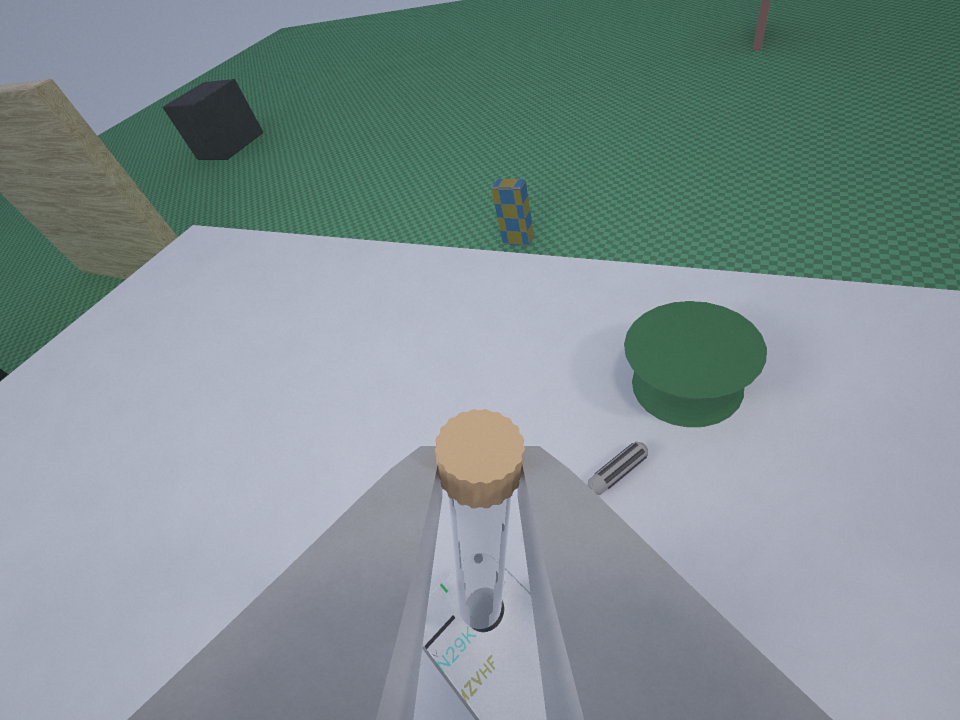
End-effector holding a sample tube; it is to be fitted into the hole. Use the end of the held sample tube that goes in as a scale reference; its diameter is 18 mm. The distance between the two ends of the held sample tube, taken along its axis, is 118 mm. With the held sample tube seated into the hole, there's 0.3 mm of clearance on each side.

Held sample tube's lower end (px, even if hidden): [479, 606]
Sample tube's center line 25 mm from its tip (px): [479, 584]
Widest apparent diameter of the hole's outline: 45 px
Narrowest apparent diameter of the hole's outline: 40 px
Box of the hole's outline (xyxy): [464, 587, 504, 632]
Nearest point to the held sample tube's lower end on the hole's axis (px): [476, 598]
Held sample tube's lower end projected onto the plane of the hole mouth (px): [487, 616]
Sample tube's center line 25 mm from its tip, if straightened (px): [466, 587]

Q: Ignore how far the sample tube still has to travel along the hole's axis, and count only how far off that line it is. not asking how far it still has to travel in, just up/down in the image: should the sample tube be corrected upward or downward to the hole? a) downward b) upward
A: b

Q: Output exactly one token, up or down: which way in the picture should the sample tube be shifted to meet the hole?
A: up

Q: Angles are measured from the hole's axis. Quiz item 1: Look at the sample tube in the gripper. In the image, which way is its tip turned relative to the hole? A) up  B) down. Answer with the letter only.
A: B

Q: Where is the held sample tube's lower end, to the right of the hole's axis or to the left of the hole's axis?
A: Right

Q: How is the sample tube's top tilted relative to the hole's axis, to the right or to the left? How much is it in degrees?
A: 12 degrees right

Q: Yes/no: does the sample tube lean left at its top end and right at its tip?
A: no
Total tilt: 13 degrees
